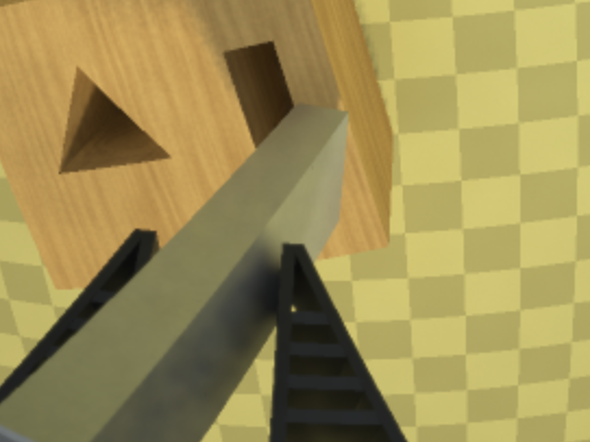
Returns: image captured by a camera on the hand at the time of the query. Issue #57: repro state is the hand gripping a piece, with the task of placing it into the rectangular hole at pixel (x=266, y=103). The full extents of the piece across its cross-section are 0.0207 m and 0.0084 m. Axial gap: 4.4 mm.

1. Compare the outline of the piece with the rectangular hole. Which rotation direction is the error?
Clockwise
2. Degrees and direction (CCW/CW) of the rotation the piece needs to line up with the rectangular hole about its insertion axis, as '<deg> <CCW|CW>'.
20 CCW
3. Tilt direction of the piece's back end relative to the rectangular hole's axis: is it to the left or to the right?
left
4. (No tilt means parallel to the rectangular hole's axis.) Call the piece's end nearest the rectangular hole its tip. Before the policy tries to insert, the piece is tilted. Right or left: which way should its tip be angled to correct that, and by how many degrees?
Left, 11 degrees
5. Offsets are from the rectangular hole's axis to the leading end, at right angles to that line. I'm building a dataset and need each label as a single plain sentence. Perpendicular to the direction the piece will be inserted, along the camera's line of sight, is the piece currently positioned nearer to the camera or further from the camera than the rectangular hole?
It is positioned further from the camera.
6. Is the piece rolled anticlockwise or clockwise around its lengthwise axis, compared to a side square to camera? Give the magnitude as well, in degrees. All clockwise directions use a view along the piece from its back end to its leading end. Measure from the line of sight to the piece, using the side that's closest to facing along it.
anticlockwise, 26°
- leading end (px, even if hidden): (319, 162)
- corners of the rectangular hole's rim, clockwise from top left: (222, 52), (273, 40), (309, 152), (260, 162)
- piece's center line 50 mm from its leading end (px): (186, 340)
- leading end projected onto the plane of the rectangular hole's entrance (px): (322, 151)
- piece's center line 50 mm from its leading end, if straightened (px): (272, 355)
